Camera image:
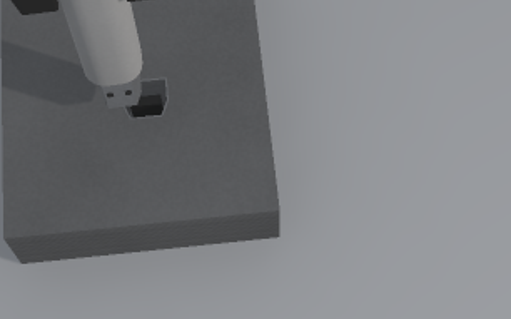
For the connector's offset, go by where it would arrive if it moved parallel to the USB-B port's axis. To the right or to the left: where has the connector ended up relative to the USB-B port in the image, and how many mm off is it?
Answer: To the left, 4 mm
